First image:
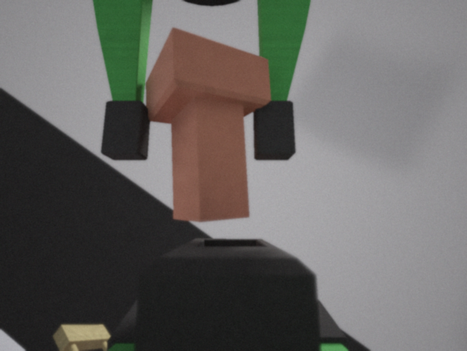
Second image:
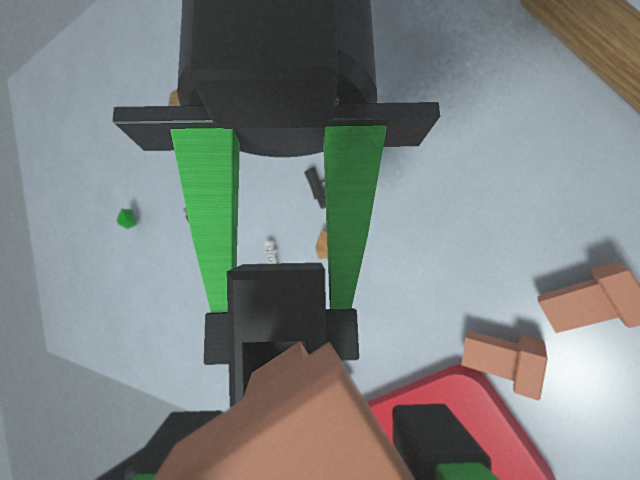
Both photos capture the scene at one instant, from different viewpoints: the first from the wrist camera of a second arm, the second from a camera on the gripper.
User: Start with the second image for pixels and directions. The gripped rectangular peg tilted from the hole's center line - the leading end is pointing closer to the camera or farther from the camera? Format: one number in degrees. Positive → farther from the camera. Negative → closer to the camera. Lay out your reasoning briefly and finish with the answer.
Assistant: If it were straight, the gripped rectangular peg would be seen about 25° from end-on
It's seen about 20° from end-on
Its back end leans 25 - 20 = 5° closer to the camera, so its leading end points farther from the camera
Final answer: 5

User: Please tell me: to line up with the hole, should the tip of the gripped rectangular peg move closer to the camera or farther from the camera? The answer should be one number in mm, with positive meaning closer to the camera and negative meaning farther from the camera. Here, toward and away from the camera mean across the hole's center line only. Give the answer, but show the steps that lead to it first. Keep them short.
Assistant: The second image: leading end at (297, 390), hole at (275, 383)
The first image: leading end at (208, 218), hole at (230, 242)
Let g be the gap along the axis, d the offset away from the second image's camera, and s the offset to the right in the second image
s ≈ 5.4 mm
In the second image it looks 0.6 mm out along the axis: 0.42 g + 0.91 d - 0.07 s = 0.6
In the first image it looks 6.1 mm out along the axis: 1.0 g + 0.08 d + 0.01 s = 6.1
Solving: g = 6.2 mm, d = -1.8 mm
Final answer: -1.8

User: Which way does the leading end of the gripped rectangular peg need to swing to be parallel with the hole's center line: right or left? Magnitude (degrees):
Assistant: right, 2 degrees

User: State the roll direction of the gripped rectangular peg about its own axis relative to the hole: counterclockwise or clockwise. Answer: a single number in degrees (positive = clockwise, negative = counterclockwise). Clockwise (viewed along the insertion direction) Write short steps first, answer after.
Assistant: Across its leading end, its midline runs from (272, 407) to (320, 374)
Matched to the hole, that would run from (268, 392) to (325, 389)
So it's rolled about 31° counterclockwise
Final answer: -31

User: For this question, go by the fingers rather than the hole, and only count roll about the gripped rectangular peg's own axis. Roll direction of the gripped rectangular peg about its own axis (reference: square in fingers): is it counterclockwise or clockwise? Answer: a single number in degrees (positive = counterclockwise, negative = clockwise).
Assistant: 31

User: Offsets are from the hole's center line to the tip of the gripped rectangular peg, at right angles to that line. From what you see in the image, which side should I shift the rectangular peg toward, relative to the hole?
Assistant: The left
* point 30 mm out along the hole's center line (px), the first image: (230, 133)
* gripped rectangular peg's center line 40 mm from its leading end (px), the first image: (202, 73)
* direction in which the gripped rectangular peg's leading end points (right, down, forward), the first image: [0.05, 0.99, -0.11]
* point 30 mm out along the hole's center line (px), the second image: (257, 468)
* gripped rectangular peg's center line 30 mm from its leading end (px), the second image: (301, 472)
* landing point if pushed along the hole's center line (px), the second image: (297, 379)
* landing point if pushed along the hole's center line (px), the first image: (208, 242)

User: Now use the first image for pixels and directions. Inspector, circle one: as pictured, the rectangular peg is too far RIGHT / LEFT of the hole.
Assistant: Left

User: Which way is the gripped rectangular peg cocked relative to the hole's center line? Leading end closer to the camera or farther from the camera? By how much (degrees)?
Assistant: farther, 5 degrees

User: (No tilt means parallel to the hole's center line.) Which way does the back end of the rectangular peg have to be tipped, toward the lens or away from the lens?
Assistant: Away from the lens
